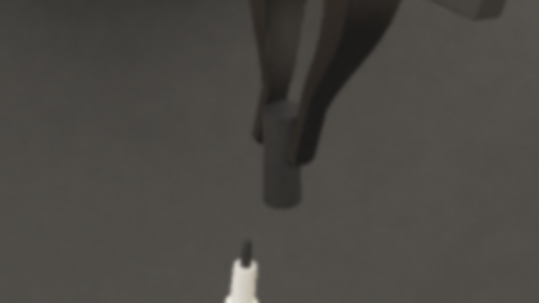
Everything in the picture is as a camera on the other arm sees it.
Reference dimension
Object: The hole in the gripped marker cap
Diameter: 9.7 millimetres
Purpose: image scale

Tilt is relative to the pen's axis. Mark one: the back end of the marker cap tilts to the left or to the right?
left
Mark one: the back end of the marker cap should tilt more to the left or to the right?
right
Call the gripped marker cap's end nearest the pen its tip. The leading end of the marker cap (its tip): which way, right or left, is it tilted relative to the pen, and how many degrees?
Right, 5°
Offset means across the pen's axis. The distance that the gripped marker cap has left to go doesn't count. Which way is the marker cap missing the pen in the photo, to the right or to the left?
It's missing it to the right.
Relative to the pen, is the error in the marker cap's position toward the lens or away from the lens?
Away from the lens
